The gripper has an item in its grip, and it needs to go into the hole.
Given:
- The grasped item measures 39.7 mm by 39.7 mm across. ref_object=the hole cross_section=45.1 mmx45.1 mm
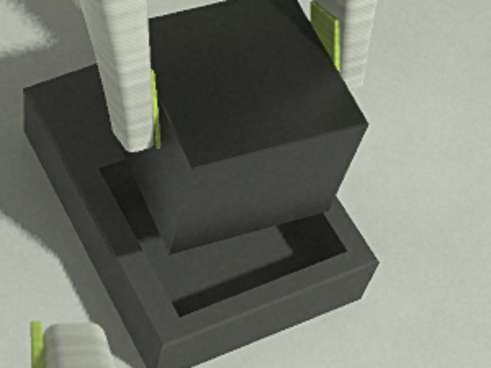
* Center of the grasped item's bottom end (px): [215, 164]
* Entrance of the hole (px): [220, 209]
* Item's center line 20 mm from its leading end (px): [231, 112]
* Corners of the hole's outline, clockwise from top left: [98, 168], [258, 110], [347, 251], [179, 317]
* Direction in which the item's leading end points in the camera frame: [-0.05, 0.50, 0.86]
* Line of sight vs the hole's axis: 33°
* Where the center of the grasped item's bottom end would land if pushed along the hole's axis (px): [207, 198]
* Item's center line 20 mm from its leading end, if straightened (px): [227, 114]
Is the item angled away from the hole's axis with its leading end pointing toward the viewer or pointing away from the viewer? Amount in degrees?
2° toward
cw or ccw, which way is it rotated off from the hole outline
cw
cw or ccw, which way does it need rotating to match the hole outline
ccw
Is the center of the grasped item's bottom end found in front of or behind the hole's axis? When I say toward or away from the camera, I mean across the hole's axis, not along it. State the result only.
Behind
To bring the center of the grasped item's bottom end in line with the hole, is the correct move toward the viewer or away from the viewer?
Toward
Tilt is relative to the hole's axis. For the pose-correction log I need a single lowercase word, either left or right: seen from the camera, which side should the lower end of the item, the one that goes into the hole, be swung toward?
right
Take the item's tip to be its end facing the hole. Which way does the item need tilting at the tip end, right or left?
Right
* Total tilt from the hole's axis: 3°
